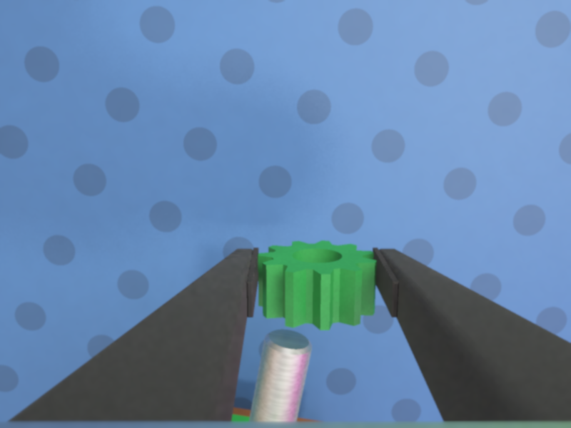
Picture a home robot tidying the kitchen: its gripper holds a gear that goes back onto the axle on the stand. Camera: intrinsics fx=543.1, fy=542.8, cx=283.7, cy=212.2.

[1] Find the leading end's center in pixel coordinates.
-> [316, 306]
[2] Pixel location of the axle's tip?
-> [289, 339]
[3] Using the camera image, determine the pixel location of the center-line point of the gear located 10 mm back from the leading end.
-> [316, 271]
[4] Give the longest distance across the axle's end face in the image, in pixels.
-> 41 px
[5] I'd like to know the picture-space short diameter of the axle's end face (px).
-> 19 px
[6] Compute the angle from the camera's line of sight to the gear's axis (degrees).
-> 68°
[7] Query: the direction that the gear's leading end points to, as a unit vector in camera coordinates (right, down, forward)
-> [0.00, 0.98, 0.21]
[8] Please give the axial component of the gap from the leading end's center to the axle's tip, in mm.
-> 10.1 mm
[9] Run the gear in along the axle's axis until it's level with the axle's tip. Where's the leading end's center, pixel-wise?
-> [309, 338]
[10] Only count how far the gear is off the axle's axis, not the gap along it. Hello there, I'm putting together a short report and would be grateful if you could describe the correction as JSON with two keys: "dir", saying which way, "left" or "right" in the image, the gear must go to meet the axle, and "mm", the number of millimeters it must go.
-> {"dir": "left", "mm": 5.6}
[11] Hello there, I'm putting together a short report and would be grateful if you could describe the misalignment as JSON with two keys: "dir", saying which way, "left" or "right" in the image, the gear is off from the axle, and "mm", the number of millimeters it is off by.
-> {"dir": "right", "mm": 5.6}
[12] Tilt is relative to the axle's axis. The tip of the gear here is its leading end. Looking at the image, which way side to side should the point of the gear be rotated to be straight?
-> Left
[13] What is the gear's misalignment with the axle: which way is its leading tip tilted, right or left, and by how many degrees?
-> Right, 10 degrees
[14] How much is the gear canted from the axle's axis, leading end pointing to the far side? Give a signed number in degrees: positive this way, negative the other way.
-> -1
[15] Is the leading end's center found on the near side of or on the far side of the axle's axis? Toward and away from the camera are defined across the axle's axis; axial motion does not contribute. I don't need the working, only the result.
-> Far side
